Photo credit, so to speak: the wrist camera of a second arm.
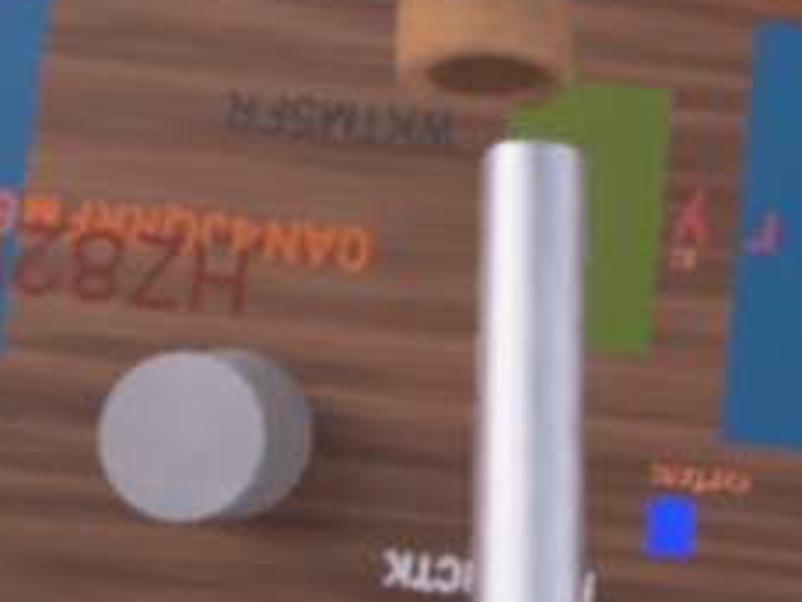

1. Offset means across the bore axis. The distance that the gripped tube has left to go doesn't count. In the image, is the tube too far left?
No
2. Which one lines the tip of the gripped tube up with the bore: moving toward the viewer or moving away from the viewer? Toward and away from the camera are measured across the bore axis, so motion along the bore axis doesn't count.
Toward
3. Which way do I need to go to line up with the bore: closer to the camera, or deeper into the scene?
Closer to the camera.
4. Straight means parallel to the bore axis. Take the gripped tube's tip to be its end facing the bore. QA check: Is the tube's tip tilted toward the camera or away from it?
The tip is tilted 2.1° toward the camera.
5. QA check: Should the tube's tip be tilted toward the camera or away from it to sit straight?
The tip should be tilted 2.1° away from the camera.
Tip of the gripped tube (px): (534, 159)
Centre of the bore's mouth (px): (484, 82)
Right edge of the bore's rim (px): (543, 82)
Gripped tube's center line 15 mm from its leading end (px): (530, 400)
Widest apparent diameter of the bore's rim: 116 px
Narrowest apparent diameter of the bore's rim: 46 px
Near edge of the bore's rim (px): (483, 58)
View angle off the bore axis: 66.7 degrees
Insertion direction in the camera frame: [0.01, -0.92, 0.38]
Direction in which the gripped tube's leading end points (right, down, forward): [0.03, -0.94, 0.35]
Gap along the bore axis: 4.3 mm
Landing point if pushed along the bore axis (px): (533, 95)
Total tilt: 2.3 degrees
